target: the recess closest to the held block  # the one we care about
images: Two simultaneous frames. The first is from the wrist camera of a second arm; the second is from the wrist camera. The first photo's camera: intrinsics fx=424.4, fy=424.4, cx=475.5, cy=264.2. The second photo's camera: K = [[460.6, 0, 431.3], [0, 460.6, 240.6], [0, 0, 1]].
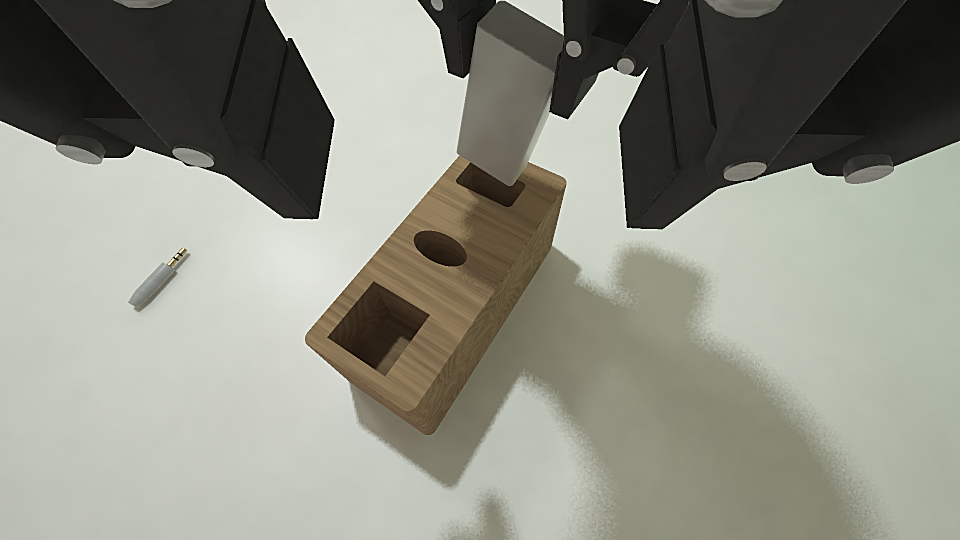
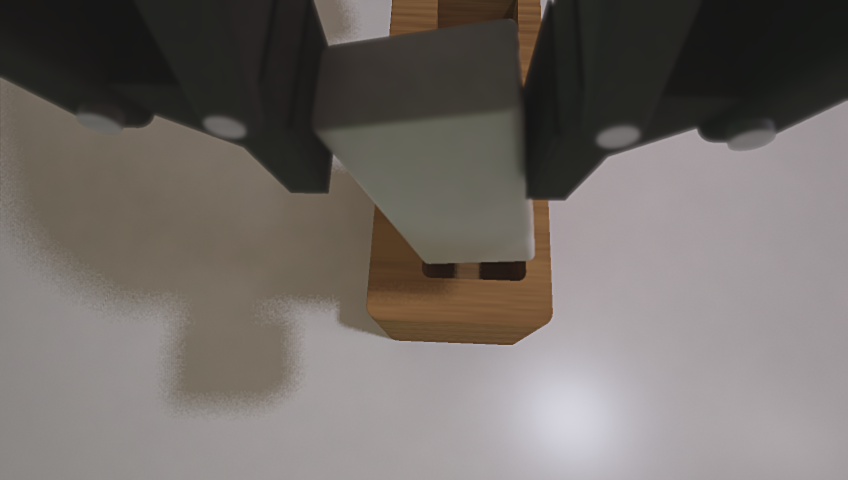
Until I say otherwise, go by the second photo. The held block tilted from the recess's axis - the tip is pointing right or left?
right
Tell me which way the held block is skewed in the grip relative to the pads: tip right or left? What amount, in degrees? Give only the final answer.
12.7 deg right
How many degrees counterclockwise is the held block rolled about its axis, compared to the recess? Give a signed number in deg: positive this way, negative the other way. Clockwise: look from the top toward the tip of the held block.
0.2
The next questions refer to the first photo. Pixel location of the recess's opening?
(490, 183)
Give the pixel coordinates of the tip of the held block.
(491, 158)
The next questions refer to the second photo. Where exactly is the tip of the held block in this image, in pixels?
(477, 234)
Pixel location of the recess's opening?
(474, 251)
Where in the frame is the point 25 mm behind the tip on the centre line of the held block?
(461, 197)
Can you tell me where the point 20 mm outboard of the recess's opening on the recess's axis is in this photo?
(479, 231)
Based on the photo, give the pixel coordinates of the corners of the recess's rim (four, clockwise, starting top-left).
(424, 223), (525, 227), (526, 281), (421, 277)
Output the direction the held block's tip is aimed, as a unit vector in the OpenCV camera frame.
[0.23, 0.34, 0.91]
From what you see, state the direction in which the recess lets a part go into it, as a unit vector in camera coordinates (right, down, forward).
[0.02, 0.31, 0.95]
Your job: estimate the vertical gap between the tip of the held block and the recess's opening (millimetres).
17.5
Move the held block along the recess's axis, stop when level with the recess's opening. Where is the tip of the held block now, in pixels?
(473, 252)
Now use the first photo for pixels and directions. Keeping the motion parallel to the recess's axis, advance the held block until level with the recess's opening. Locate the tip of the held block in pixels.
(491, 183)
